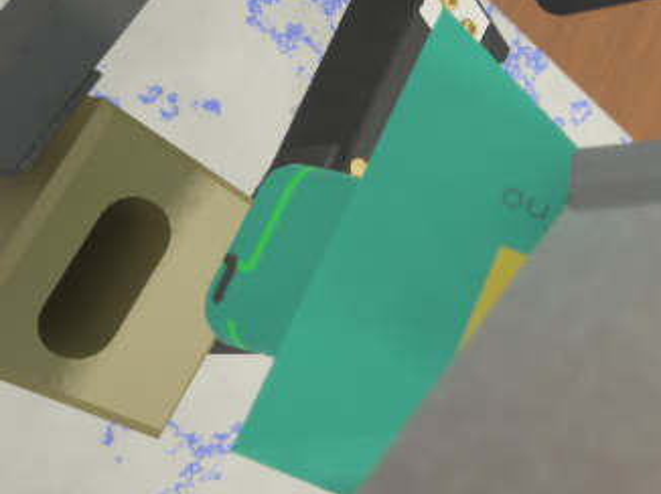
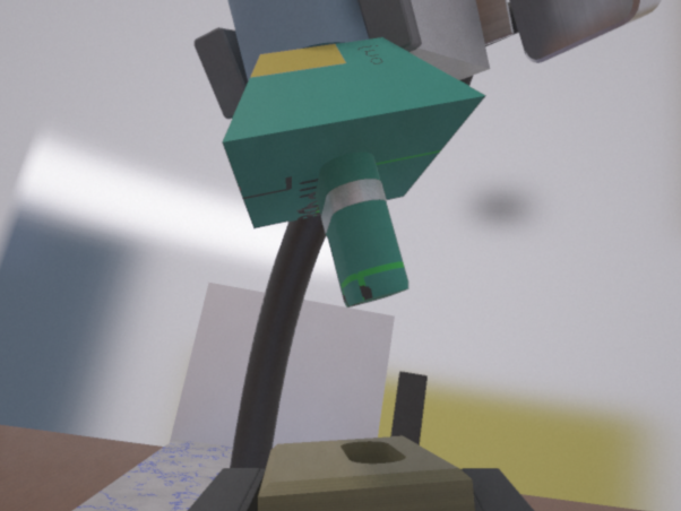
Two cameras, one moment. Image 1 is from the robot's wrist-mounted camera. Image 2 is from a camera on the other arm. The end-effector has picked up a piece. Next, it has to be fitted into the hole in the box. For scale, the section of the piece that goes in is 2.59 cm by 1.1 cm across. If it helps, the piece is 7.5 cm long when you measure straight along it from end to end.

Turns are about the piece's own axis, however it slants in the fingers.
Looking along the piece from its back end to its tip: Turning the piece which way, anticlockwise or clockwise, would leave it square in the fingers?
Clockwise
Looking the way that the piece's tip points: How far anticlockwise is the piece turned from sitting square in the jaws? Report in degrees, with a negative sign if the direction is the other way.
32
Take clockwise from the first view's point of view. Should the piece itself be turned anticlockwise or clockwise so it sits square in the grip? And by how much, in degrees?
Clockwise, 32°
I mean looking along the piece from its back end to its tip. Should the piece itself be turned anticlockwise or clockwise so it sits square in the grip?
Clockwise
